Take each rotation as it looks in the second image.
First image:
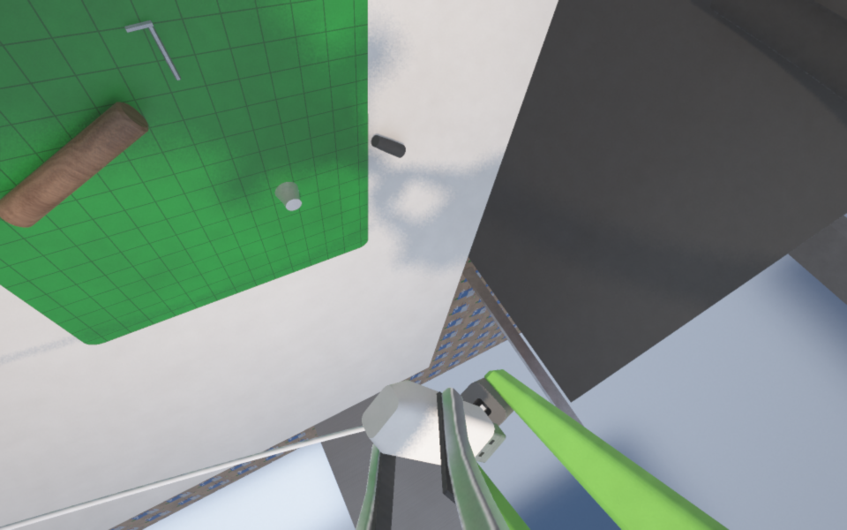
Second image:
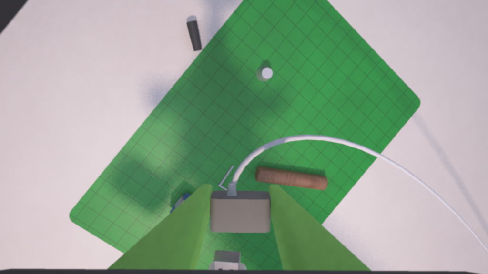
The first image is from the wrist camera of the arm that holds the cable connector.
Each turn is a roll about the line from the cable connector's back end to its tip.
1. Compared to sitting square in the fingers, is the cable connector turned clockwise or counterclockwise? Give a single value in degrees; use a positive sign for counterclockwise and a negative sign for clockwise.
-13
